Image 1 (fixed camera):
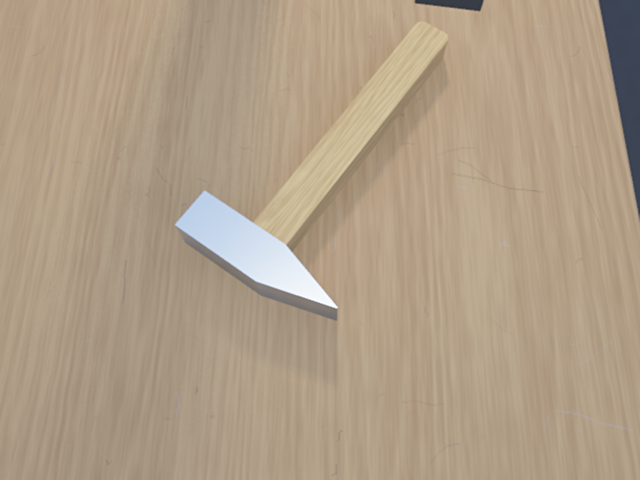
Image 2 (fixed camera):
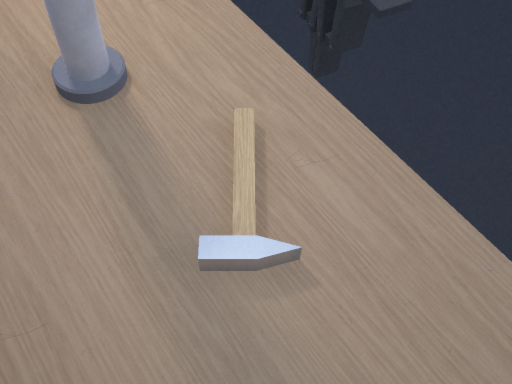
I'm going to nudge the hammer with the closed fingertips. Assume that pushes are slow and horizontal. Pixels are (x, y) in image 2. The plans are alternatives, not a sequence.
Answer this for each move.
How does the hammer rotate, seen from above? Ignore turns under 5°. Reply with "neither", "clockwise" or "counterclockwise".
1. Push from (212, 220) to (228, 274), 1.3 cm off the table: counterclockwise
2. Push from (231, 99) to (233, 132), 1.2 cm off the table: neither
